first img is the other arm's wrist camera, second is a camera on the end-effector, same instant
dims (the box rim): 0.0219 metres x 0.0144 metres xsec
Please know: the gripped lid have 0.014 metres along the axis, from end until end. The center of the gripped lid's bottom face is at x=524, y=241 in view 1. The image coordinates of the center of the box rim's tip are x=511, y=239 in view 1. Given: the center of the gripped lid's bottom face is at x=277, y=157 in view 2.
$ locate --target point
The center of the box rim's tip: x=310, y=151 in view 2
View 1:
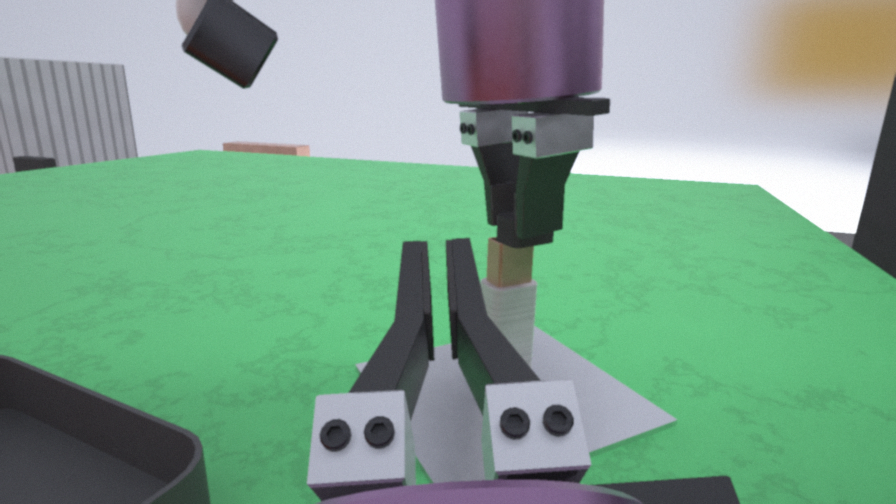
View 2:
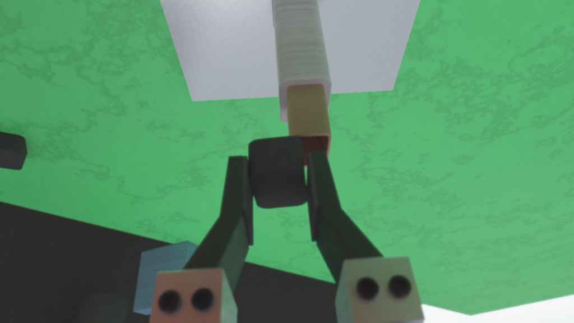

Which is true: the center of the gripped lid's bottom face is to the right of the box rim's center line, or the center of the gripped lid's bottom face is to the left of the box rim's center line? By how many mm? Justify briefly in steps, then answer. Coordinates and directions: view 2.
Leading end at x=277, y=157, box rim at x=310, y=151
Gap along the axis ≈ 1.9 mm
Pushed straight on, it lands at x=277, y=153
Its miss has a component of 33.1 px left
Scale that way ≈ 2.69 px/mm
Offset = 33.1 / 2.69 = 12.3 mm
=> 12.3 mm left

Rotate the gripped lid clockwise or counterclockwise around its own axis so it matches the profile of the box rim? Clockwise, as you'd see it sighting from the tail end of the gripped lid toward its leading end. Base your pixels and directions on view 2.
clockwise

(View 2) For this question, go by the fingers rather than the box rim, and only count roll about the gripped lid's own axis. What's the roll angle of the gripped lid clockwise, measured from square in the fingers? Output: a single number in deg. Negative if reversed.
-4
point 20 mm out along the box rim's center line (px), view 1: x=513, y=202
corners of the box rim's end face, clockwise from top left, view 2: x=290, y=135, x=332, y=132, x=327, y=166, x=291, y=168
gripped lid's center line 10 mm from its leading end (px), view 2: x=278, y=181
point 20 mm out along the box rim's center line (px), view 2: x=315, y=199
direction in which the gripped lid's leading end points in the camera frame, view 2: [-0.06, -0.84, 0.54]
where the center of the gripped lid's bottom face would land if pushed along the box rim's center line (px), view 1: x=524, y=245
